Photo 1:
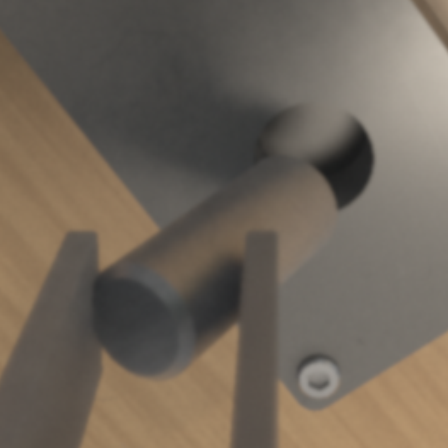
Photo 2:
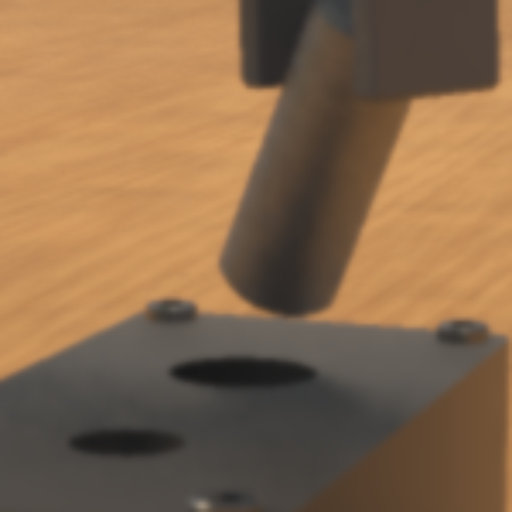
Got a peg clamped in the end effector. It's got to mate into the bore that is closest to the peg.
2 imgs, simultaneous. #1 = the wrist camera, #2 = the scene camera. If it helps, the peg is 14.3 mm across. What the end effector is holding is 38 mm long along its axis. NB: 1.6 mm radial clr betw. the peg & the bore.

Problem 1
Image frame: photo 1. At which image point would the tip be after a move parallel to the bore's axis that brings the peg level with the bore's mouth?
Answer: (294, 173)

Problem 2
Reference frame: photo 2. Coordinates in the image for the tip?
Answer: (273, 287)

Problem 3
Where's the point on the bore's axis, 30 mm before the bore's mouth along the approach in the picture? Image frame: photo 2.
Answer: (246, 117)

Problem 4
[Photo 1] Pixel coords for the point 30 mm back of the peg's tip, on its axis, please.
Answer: (173, 296)

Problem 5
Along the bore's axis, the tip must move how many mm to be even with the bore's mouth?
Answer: 10.3 mm

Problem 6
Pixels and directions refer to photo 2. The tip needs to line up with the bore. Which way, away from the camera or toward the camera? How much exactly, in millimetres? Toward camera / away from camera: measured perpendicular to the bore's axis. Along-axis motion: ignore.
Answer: Away, 1.0 mm

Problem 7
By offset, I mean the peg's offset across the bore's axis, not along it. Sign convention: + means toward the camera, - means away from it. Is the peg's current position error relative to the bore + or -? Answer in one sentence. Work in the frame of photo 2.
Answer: The error is +.

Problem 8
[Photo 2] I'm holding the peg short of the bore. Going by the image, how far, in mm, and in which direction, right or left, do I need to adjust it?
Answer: 3.5 mm, left

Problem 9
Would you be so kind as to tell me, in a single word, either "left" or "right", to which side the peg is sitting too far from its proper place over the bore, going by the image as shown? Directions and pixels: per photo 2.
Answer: right

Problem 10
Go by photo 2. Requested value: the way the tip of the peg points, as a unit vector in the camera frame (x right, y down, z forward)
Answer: [-0.32, 0.85, 0.42]

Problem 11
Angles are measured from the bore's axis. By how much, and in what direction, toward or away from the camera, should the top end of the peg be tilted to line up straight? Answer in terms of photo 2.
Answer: 21.9° away from the camera

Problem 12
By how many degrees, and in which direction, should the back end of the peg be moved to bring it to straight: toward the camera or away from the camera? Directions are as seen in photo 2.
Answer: 21.9°, away from the camera

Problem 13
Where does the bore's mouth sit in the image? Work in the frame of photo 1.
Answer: (314, 159)

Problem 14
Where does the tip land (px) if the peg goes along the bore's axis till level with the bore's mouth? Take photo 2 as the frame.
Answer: (272, 374)

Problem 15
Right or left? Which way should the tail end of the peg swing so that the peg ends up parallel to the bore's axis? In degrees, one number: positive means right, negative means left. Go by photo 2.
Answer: -17.1

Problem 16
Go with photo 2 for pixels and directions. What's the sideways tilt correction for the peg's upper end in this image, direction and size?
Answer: Left, 17.1°

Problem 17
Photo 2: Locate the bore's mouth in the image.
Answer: (242, 372)

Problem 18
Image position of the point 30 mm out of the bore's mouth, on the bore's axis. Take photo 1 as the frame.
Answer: (316, 248)

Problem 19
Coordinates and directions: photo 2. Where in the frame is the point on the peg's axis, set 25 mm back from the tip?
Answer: (342, 107)

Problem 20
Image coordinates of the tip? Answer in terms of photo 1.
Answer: (294, 201)
